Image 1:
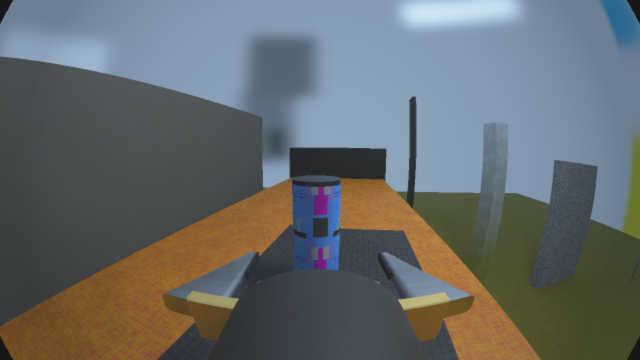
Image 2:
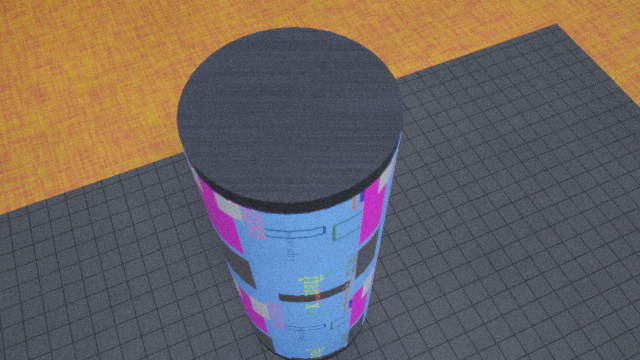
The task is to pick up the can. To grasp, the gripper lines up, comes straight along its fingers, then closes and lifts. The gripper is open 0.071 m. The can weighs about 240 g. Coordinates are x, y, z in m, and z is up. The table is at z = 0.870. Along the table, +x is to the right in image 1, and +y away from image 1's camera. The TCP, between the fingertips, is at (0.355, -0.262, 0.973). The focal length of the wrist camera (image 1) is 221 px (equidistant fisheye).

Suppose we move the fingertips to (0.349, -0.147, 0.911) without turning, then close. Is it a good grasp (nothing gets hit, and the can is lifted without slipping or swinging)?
Yes.
